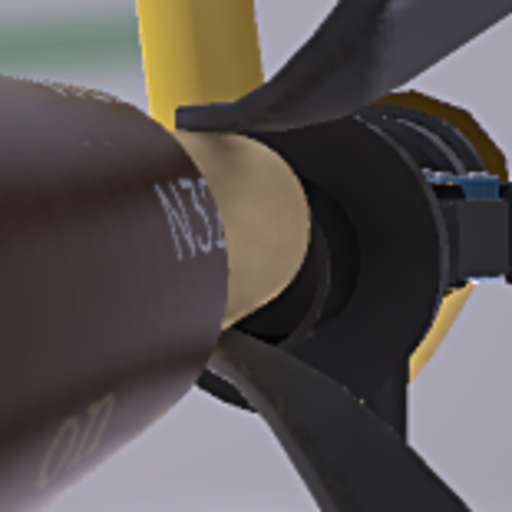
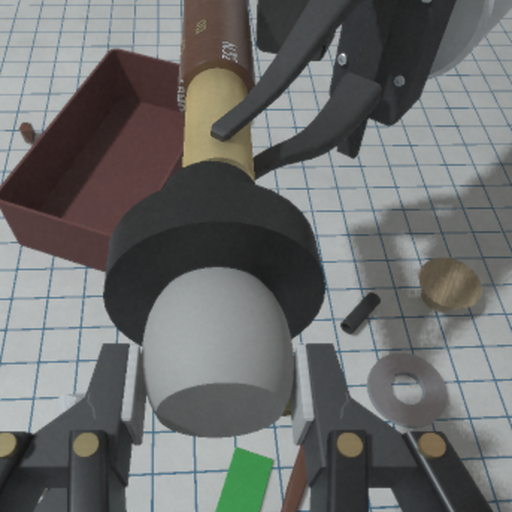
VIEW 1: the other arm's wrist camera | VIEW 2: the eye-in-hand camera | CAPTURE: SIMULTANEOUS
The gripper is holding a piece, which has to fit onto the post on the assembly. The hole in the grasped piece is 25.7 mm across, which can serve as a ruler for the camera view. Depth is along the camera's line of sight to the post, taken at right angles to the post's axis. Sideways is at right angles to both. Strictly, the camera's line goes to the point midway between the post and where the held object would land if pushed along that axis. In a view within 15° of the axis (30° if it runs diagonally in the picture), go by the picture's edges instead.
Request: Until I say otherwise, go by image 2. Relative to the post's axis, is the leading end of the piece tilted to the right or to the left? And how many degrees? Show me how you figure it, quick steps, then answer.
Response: Leading end at (210, 202)
50 mm back along its center line: (217, 345)
If it were straight, that would be at (210, 349)
The difference has a component of 7.2 px to the right
At about 4.28 px/mm, that's 7.2 / 4.28 = 1.7 mm
Its back end leans asin(1.7 / 50) = 2° that way, so its leading end points to the left
Answer: 2° left
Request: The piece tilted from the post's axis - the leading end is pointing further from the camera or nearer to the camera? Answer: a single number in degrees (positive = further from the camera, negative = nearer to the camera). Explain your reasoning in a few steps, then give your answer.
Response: Leading end at (210, 202)
50 mm back along its center line: (217, 345)
If it were straight, that would be at (210, 349)
The difference has a component of 3.7 px nearer to the camera
At about 2.19 px/mm, that's 3.7 / 2.19 = 1.7 mm
Its back end leans asin(1.7 / 50) = 2° that way, so its leading end points further from the camera
Answer: 2
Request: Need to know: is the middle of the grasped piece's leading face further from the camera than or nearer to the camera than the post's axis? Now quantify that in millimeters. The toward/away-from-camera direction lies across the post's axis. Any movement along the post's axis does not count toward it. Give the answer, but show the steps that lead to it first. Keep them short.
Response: Image 2: leading end at (210, 202), post at (218, 188)
Image 1: leading end at (231, 267), post at (219, 222)
Let g be the gap along the axis, d the offset away from image 2's camera, and s the offset to the right in image 2
s ≈ -2.6 mm
In image 2 it looks 3.9 mm out along the axis: 0.64 g + 0.76 d + 0.01 s = 3.9
In image 1 it looks 6.7 mm across the axis (down is positive): -0.97 d + 0.25 s = 6.7
Solving: g = 15.1 mm, d = -7.6 mm
Answer: 7.6 mm nearer
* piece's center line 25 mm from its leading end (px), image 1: (274, 255)
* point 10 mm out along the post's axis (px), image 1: (238, 218)
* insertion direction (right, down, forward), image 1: [-0.39, 0.00, -0.92]
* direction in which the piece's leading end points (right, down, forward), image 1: [-0.42, -0.03, -0.91]
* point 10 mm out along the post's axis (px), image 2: (218, 210)
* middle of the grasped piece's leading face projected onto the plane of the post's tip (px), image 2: (210, 169)
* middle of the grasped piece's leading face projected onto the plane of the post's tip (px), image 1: (201, 279)
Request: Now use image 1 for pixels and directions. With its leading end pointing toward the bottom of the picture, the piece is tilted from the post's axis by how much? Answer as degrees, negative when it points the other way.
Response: -2
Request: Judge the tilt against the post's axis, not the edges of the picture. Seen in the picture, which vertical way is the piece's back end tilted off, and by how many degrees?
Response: Down, 2°
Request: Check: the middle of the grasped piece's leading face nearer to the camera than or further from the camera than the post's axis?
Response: further
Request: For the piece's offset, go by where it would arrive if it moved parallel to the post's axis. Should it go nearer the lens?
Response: Yes
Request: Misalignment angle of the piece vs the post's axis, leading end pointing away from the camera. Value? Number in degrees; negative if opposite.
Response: 1
